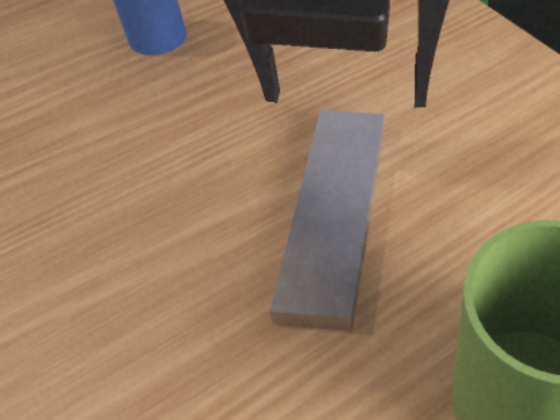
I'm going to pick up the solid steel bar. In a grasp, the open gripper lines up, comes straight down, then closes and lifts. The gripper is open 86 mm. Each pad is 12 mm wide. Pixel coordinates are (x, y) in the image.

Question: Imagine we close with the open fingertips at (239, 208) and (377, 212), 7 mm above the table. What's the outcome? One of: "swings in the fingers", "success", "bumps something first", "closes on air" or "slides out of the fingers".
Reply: success
